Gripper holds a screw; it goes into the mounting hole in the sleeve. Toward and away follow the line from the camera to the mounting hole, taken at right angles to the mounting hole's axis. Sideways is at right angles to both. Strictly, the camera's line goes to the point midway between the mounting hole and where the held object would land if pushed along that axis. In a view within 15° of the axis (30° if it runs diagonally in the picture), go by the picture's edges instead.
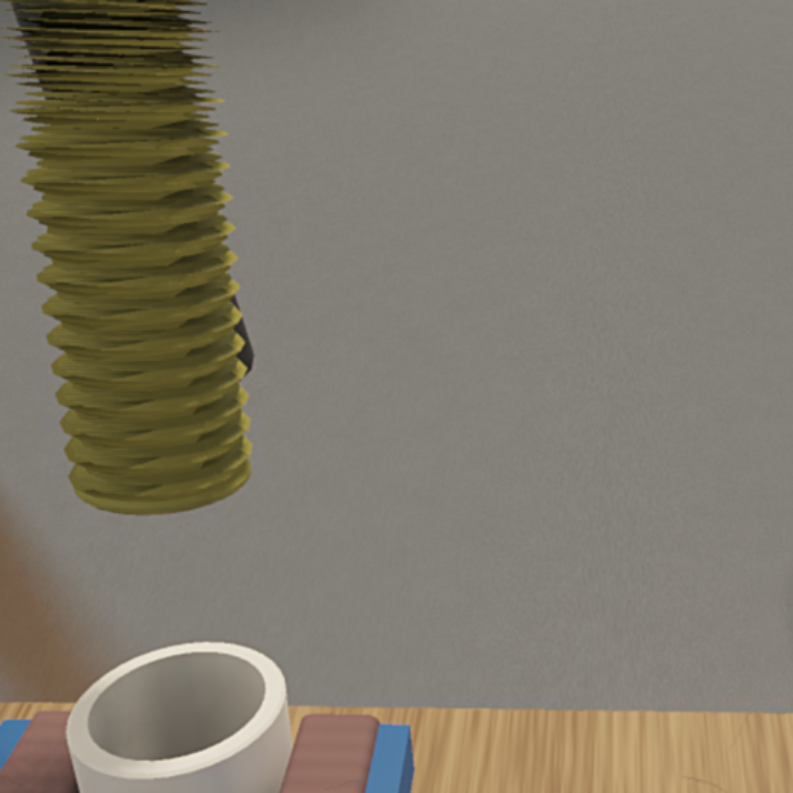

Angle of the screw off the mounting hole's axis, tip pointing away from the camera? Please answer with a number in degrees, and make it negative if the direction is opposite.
-1
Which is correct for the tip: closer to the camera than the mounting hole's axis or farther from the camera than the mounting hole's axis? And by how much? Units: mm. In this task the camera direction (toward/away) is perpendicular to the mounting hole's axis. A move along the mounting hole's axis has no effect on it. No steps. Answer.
farther, 0.6 mm
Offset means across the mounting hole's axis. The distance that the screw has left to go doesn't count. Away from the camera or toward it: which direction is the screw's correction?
Toward the camera.
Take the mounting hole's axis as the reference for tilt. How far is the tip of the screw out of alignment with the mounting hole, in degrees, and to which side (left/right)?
2 degrees, left
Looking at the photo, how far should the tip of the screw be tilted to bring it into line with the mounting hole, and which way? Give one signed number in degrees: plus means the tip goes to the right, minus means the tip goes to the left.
2°
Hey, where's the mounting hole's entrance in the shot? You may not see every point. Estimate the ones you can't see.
(179, 701)
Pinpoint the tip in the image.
(165, 480)
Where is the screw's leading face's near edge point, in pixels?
(172, 513)
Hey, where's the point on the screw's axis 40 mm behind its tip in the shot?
(122, 115)
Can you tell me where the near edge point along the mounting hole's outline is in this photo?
(187, 755)
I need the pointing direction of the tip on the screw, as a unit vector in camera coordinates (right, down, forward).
[-0.05, 0.92, 0.39]
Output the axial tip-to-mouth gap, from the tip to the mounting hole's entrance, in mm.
30.8 mm
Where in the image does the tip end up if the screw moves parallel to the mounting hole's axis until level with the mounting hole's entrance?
(201, 693)
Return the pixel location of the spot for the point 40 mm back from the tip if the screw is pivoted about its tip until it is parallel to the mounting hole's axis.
(103, 115)
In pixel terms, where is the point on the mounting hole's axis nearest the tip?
(139, 486)
